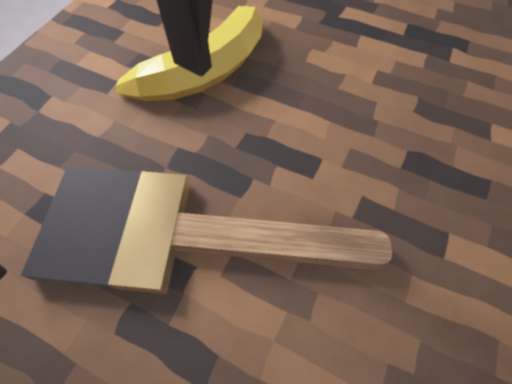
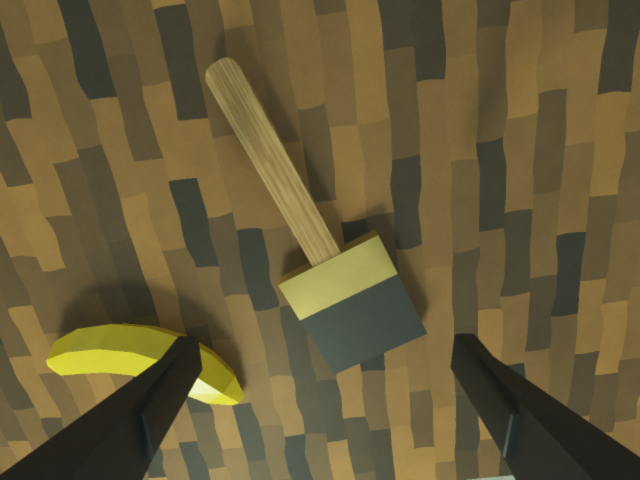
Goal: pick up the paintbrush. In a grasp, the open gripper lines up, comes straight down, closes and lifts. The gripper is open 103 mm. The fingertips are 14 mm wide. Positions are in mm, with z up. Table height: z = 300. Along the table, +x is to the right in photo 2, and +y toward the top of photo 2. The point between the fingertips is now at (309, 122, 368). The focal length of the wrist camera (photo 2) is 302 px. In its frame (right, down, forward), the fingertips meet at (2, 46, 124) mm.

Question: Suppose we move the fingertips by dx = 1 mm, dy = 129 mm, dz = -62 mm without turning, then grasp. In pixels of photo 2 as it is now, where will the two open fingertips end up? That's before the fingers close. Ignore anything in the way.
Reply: (225, 50) and (433, 46)

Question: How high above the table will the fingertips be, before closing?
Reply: 6 mm

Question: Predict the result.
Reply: A finger hits the paintbrush on the way in.

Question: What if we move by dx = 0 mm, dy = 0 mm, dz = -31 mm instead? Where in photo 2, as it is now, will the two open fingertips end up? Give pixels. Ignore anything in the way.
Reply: (224, 314) and (426, 313)

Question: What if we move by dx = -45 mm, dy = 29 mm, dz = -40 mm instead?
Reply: (137, 254) and (337, 252)

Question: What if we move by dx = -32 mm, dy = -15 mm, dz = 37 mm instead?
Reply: (56, 471) and (390, 471)

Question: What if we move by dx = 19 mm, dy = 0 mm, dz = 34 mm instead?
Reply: (218, 425) and (561, 424)

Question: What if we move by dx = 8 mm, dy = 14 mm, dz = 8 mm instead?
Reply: (210, 334) and (487, 332)

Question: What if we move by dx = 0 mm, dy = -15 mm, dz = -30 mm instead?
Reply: (226, 340) and (424, 339)

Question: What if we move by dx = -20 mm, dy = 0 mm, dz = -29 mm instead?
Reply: (184, 316) and (388, 315)

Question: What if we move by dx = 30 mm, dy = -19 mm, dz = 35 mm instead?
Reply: (258, 474) and (585, 474)
